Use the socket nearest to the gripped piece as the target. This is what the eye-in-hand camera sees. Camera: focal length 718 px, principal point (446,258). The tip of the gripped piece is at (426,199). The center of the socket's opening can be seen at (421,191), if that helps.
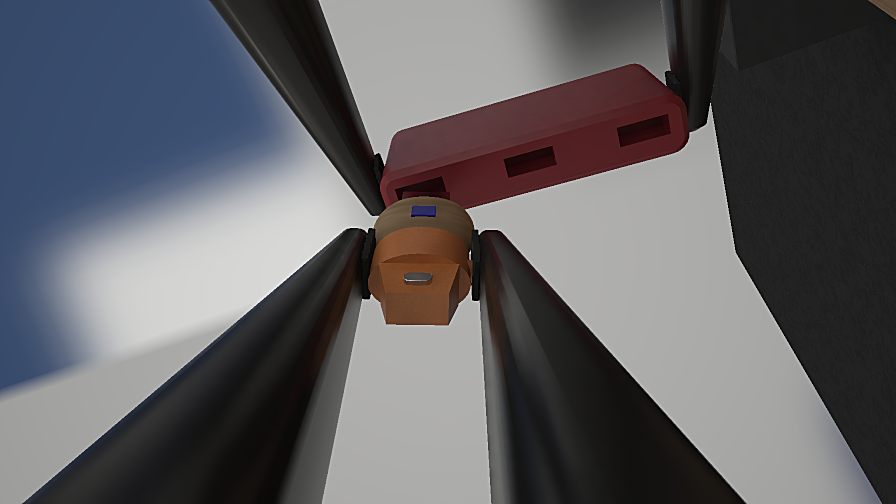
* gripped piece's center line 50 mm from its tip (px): (419,286)
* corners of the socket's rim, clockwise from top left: (394,189), (441,176), (447,194), (400,207)
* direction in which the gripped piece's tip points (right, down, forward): [0.01, -0.44, 0.90]
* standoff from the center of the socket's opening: 3.9 mm
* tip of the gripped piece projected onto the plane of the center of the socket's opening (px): (427,194)
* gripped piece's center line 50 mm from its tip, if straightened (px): (419,286)
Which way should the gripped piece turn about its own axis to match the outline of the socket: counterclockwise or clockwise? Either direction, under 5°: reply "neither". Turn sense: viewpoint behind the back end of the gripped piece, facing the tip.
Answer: counterclockwise
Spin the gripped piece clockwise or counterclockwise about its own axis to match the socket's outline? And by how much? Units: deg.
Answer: counterclockwise, 17°
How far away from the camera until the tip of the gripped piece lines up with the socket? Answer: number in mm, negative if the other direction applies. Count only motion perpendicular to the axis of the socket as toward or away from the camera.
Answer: -0.5
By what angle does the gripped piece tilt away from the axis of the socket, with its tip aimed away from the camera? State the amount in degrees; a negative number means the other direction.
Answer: 0
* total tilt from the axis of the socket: 0°
